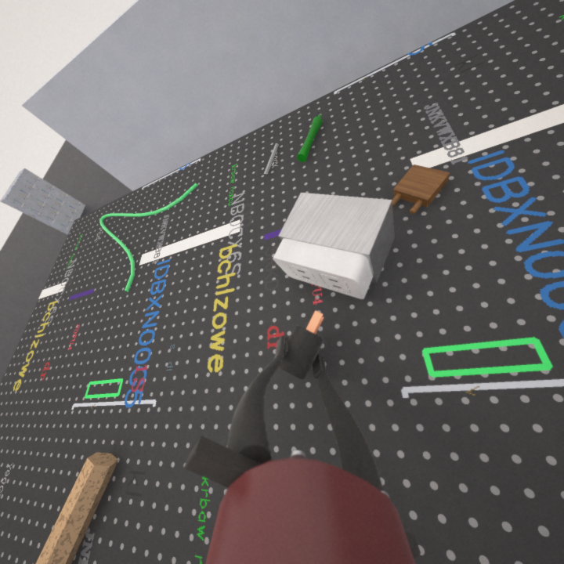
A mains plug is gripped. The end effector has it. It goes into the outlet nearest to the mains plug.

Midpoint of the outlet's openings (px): (335,283)
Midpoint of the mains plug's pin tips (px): (319,313)
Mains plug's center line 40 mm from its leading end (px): (296,361)
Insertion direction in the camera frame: [0.43, -0.88, 0.21]
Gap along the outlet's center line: 27.2 mm
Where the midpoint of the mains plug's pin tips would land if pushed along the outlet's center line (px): (333,283)
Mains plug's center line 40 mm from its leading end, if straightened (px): (298,362)

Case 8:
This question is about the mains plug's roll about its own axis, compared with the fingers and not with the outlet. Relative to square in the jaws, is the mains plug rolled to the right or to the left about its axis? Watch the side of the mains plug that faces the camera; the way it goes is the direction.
Left

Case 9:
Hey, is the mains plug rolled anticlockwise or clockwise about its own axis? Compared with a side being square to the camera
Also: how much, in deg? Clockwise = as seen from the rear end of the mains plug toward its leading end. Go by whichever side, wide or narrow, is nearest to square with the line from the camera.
Anticlockwise, 8°

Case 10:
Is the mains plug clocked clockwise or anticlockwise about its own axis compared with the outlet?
Clockwise

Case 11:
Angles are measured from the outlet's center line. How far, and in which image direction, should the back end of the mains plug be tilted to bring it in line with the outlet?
3° to the right

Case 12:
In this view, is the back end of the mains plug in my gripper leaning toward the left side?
Yes

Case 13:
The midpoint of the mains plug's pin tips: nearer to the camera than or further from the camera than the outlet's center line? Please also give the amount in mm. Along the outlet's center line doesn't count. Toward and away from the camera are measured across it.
Unclear from this view: probably between 3.0 mm nearer and 9.0 mm further. I'd look again from closer, or from another side.

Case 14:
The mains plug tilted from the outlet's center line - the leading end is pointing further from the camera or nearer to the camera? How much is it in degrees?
Nearer, 1°

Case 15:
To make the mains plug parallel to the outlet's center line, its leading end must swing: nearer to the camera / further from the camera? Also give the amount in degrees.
Further, 1°
